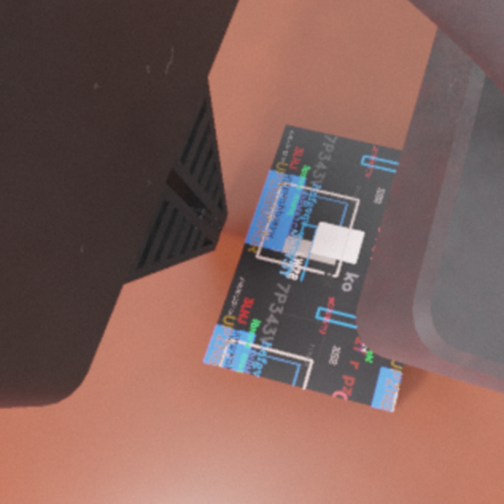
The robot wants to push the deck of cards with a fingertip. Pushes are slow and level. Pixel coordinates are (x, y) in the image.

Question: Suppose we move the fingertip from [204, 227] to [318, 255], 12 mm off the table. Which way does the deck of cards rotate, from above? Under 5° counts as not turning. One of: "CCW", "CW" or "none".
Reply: none
